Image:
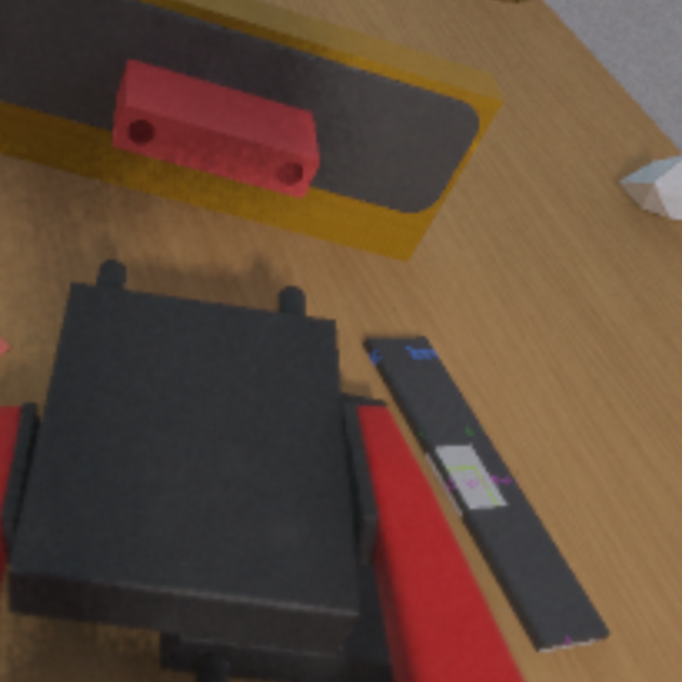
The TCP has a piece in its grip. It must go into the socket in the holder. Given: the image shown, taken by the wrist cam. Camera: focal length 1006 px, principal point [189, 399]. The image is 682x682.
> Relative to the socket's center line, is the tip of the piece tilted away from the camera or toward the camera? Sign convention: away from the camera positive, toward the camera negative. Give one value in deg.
1

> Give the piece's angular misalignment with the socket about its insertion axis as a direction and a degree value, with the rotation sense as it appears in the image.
anticlockwise 9 deg

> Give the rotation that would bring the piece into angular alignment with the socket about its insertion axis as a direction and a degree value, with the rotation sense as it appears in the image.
clockwise 9 deg

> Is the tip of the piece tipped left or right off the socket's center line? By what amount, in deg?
Right, 3°

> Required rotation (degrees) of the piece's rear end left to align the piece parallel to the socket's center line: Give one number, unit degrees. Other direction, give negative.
-3

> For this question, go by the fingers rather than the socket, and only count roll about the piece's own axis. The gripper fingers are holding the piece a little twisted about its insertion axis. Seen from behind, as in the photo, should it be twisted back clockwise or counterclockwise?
Counterclockwise

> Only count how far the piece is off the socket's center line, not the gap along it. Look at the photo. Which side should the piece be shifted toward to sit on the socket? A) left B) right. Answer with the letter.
B

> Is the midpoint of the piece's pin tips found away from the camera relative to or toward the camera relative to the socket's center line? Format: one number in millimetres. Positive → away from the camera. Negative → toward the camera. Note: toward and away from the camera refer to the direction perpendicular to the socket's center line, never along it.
1

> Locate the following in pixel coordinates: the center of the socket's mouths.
[216, 153]

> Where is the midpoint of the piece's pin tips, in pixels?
[202, 281]

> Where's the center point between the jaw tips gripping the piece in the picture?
[189, 425]

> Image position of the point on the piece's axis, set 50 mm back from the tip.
[189, 491]

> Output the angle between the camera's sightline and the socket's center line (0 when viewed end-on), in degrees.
32°

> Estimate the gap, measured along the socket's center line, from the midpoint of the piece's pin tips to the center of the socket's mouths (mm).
41 mm

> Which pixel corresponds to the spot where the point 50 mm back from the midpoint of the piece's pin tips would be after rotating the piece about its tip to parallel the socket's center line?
[205, 496]

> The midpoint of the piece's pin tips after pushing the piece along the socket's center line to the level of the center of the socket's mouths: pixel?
[201, 159]
